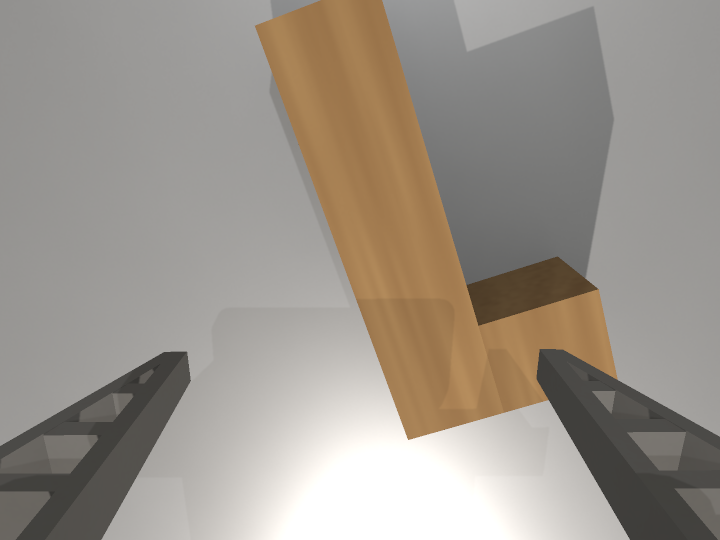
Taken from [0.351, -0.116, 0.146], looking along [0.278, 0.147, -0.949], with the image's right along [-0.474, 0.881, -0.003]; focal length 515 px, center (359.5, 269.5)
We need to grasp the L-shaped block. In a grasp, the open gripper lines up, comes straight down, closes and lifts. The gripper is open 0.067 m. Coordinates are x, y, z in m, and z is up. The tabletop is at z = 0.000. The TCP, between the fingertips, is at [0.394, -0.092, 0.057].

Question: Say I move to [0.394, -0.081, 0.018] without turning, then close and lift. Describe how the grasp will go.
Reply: A finger hits the L-shaped block on the way in.

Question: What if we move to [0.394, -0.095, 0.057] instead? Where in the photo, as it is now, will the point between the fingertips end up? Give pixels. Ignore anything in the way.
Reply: [352, 360]

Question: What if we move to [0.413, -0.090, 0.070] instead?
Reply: [325, 489]
